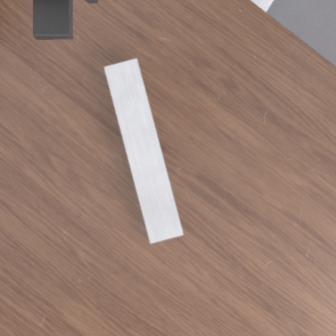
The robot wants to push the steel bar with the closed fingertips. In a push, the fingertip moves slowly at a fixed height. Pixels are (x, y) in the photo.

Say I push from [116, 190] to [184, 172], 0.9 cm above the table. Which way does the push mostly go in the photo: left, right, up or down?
right

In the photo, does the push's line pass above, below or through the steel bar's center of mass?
Below it

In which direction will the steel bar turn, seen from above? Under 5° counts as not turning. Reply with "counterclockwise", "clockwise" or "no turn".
counterclockwise
